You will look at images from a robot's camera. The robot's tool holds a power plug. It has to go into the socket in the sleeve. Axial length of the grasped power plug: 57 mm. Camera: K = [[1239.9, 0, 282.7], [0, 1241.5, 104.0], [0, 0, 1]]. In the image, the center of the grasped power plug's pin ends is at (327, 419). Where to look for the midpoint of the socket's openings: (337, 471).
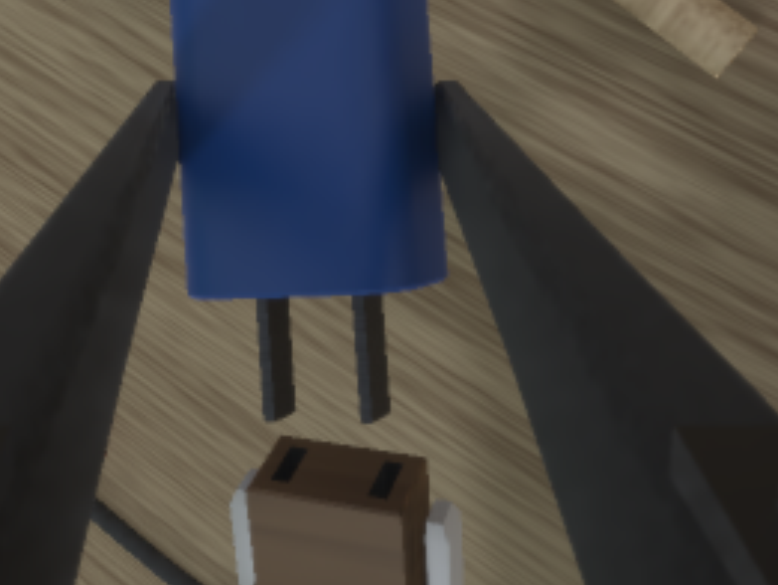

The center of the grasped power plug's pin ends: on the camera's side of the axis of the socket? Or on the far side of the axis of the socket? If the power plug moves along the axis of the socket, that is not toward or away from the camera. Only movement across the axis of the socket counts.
camera's side
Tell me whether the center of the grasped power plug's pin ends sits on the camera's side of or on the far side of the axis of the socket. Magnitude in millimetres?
2 mm to the camera's side
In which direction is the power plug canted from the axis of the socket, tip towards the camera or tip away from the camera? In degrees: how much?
24° towards
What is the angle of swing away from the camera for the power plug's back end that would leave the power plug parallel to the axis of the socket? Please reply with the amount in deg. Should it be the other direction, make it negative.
-24
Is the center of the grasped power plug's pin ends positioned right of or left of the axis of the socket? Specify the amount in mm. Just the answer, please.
1 mm left
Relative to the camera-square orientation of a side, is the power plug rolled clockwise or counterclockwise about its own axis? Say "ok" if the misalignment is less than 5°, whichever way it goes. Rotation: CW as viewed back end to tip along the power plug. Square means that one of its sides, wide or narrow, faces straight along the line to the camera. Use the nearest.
clockwise
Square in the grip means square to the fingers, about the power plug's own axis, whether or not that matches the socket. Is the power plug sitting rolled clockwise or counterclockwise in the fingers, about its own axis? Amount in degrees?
25° clockwise
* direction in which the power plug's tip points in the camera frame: [0.07, 0.99, -0.08]
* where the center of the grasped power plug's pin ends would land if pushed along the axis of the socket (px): (332, 480)
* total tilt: 24°
